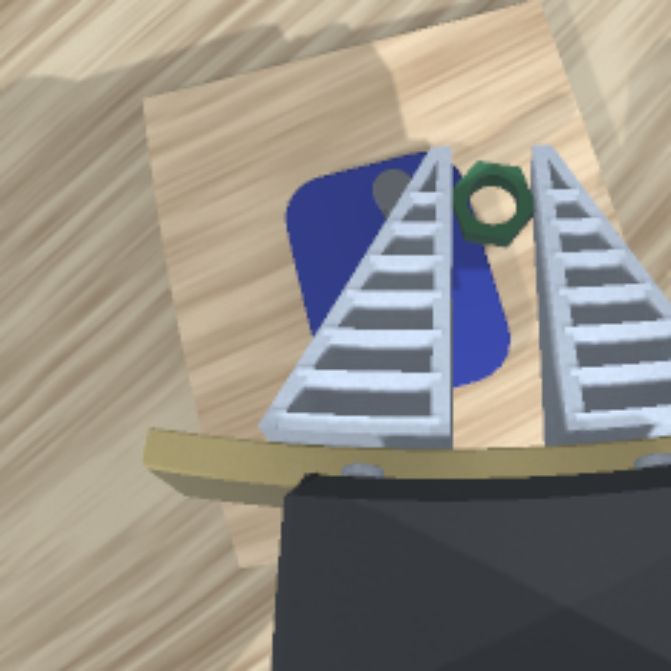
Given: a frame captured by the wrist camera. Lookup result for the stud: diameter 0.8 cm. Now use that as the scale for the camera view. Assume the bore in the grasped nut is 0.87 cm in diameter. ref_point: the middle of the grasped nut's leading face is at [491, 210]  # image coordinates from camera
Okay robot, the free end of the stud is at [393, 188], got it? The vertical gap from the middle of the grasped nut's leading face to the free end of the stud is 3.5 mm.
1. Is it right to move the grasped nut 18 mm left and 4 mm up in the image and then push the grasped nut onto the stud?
Not yet. Swing the grasped nut's rear end 5 deg down in the image, pivoting on its lower end. Then make that move, and slide it straight on.
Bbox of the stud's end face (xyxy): [372, 168, 414, 209]
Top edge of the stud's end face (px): [394, 168]
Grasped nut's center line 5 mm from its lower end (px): [492, 202]
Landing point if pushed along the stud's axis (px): [491, 213]
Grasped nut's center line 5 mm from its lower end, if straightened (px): [493, 204]
